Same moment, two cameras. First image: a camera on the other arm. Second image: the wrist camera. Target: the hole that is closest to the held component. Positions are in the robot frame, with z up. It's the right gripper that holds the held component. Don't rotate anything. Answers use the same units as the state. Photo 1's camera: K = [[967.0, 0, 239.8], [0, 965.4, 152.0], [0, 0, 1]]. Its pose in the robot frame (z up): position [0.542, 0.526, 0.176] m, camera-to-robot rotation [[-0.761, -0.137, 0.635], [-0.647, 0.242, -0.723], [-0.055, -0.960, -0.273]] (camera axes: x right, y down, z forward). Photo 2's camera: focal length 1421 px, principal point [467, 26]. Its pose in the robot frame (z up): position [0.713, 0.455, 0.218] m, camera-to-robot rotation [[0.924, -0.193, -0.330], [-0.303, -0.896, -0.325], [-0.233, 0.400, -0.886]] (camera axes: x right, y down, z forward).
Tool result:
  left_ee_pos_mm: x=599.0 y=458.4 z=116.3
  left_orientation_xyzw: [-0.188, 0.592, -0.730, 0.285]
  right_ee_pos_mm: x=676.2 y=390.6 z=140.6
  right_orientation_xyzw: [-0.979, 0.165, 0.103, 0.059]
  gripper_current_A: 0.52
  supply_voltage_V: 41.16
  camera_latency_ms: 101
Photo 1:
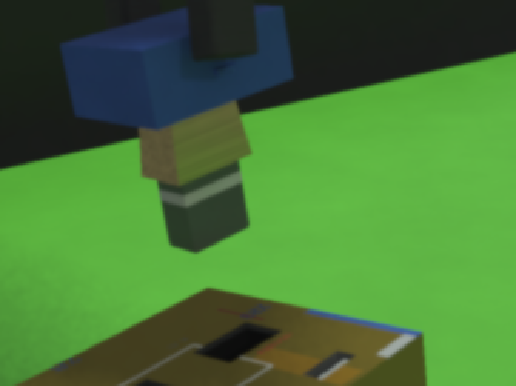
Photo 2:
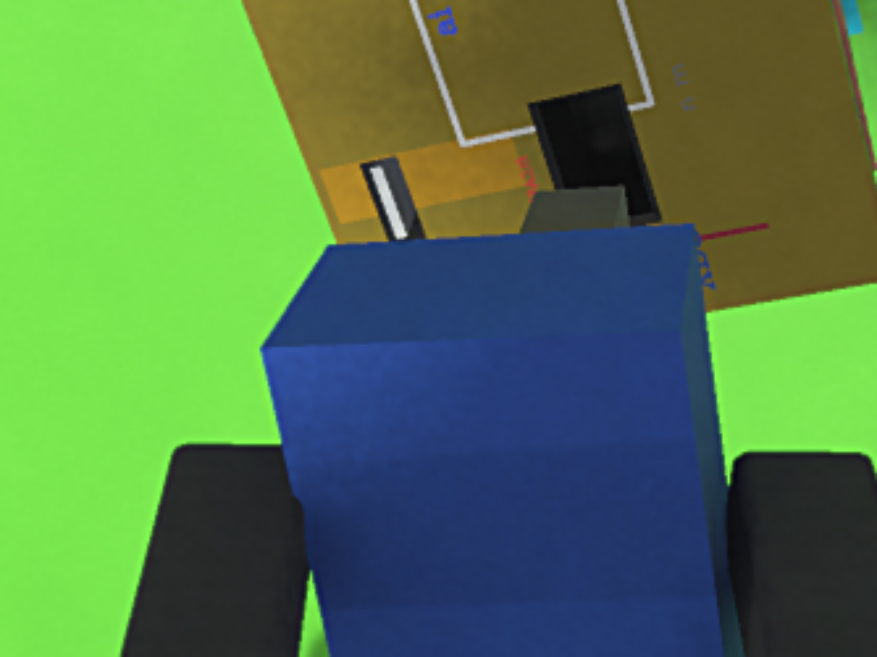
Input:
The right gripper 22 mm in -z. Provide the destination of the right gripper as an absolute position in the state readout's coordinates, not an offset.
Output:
x=676.2 y=390.6 z=118.6
